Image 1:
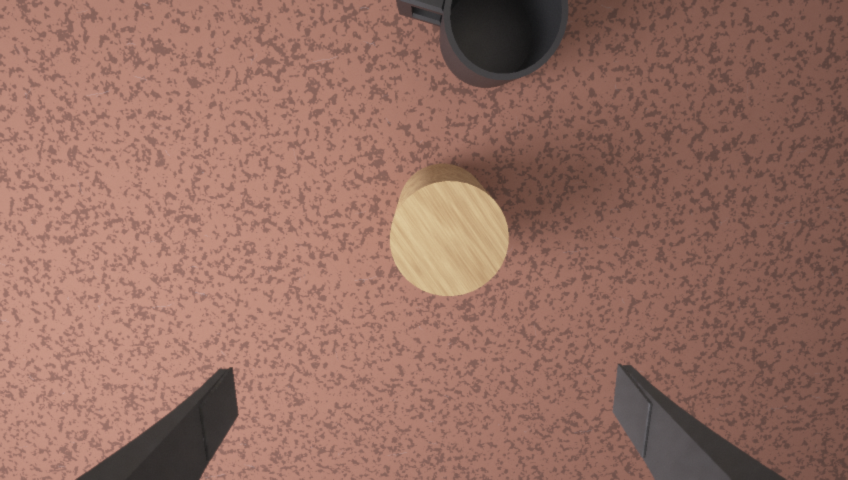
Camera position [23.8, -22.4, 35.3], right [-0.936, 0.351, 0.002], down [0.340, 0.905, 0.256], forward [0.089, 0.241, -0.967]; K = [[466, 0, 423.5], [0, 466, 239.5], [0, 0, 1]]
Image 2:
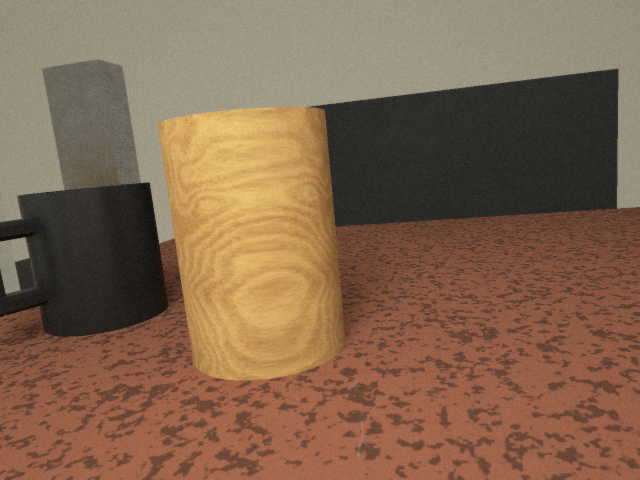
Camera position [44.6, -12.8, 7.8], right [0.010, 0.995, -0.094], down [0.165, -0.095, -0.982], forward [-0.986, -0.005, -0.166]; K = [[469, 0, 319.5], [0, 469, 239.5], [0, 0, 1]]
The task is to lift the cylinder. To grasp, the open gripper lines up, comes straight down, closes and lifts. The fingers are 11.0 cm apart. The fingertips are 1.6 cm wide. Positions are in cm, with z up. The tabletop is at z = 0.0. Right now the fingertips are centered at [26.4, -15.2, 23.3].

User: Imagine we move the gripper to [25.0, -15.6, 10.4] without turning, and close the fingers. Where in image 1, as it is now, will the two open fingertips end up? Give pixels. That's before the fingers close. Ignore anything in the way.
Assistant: [346, 243] and [544, 242]

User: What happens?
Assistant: The fingers miss it, and close on air.
